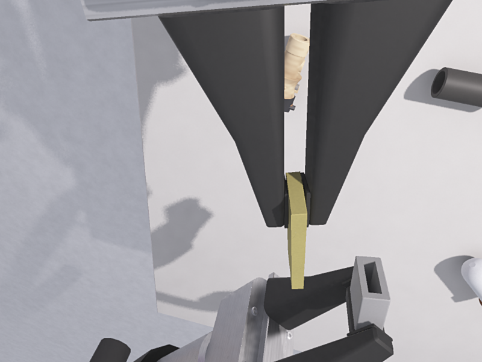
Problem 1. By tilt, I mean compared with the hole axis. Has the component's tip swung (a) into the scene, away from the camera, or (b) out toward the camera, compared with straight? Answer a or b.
a

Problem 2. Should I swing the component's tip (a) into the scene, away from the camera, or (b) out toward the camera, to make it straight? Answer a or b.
b

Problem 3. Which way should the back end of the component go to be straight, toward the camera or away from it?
Away from the camera, by 16°.

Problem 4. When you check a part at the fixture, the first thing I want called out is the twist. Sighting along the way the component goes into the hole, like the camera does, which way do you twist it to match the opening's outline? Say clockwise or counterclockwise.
clockwise

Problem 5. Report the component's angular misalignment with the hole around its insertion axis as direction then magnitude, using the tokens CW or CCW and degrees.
CCW 9

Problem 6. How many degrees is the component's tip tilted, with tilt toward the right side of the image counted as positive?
-2°

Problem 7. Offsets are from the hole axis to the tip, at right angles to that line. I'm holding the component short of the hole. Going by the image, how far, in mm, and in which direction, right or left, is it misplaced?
33.0 mm, left
